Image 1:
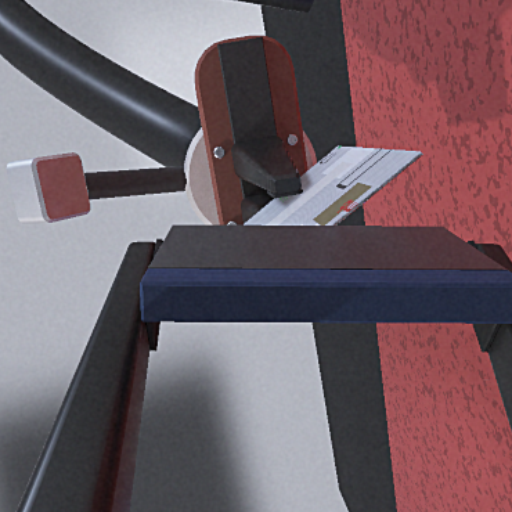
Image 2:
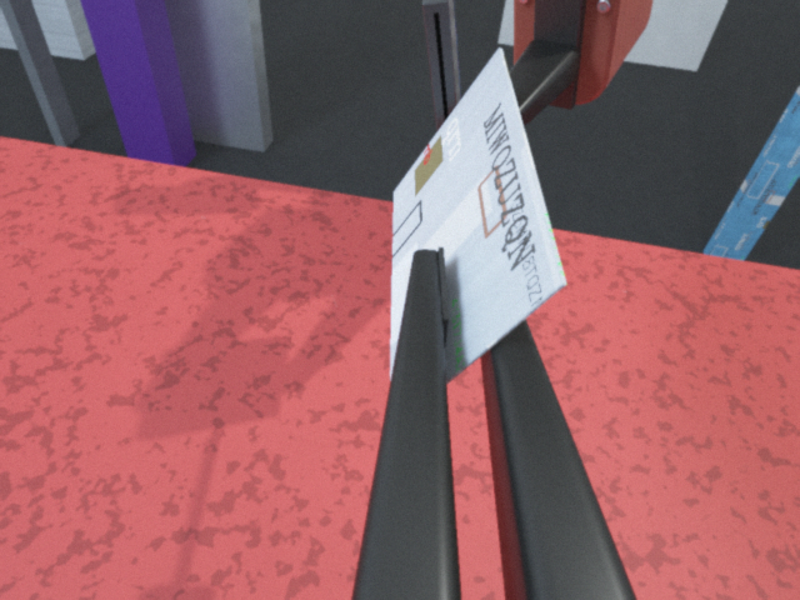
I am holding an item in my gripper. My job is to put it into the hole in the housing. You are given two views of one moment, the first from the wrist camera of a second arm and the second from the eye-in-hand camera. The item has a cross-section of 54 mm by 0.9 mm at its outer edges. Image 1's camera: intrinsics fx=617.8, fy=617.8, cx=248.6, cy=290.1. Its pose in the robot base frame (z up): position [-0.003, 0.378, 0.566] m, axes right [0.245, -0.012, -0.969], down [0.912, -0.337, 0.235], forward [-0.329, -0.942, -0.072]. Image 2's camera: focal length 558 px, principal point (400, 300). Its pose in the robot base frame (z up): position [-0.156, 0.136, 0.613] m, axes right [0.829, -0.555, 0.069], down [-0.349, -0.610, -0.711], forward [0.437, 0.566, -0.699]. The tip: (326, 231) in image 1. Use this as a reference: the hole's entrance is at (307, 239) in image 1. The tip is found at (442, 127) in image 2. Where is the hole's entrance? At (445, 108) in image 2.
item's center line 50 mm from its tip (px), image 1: (293, 207)
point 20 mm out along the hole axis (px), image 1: (299, 221)
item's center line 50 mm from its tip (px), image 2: (452, 241)
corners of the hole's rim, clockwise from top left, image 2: (434, 17), (439, 16), (454, 179), (450, 179)
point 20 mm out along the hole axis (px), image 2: (444, 151)
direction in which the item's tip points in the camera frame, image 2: [0.00, -0.74, 0.68]
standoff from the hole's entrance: 2.7 mm
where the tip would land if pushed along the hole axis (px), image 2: (442, 122)
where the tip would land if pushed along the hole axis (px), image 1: (328, 234)
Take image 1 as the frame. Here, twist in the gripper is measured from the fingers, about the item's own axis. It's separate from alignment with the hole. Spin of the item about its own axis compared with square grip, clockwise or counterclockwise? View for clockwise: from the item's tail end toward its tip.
clockwise
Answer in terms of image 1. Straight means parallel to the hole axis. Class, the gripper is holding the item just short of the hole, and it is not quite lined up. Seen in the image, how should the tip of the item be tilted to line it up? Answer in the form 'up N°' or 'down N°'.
down 3.7°
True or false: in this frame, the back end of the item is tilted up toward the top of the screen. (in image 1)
False
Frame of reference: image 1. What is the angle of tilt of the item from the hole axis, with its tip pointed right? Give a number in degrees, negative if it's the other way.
4.1
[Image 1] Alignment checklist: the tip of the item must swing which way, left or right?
left
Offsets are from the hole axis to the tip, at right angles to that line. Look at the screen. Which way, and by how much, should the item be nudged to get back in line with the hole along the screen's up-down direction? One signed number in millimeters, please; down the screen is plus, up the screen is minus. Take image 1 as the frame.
+1.3 mm
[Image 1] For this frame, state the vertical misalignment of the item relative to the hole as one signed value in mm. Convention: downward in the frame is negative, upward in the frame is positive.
+1.3 mm
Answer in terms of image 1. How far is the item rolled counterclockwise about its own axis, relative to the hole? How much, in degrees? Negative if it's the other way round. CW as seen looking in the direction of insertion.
-39.6
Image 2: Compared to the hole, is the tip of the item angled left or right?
Left.
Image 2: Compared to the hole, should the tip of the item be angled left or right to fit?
Right.
